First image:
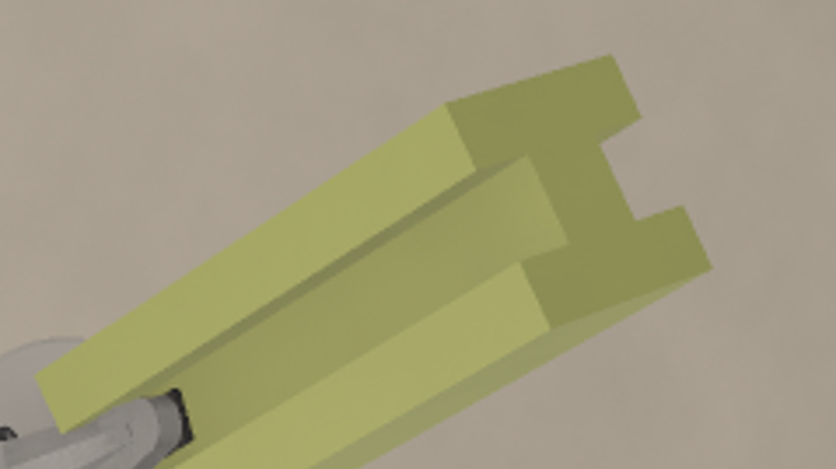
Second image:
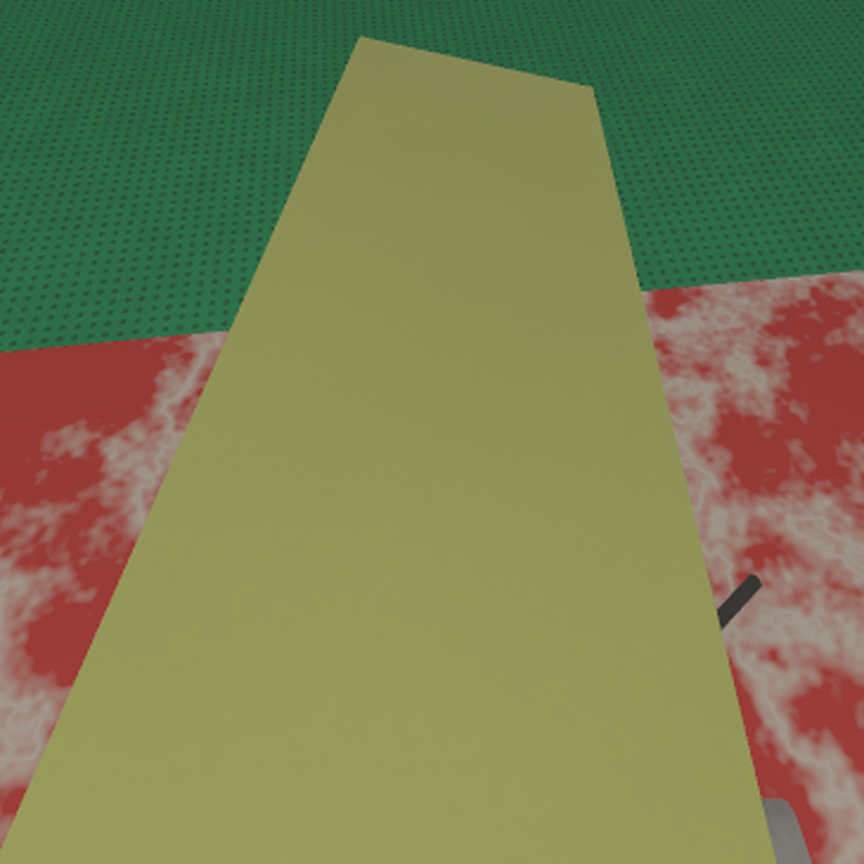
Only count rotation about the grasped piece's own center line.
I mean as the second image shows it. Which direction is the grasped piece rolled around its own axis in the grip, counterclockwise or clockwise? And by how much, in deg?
11 degrees clockwise

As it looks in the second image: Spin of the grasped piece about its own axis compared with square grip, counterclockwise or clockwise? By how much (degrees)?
11 degrees clockwise

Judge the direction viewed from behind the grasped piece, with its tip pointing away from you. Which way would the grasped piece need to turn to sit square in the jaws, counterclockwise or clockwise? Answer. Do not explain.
Counterclockwise

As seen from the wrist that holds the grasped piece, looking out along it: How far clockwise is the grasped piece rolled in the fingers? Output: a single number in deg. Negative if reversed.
11
